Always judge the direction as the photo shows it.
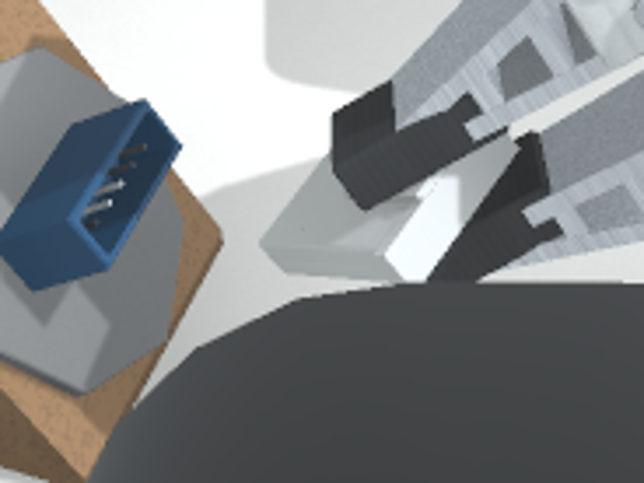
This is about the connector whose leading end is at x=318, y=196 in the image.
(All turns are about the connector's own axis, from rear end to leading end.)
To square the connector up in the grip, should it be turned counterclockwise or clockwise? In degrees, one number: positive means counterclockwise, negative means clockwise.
-4
